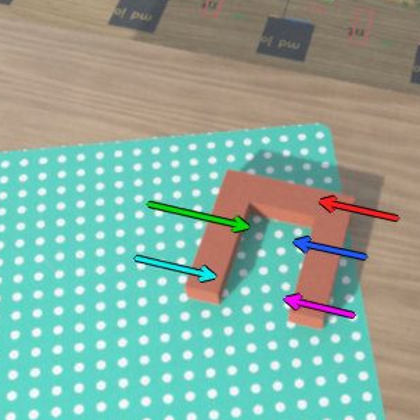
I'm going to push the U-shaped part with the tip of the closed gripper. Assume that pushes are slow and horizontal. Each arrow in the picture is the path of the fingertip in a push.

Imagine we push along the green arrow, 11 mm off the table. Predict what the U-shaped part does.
It slides along with almost no turn.
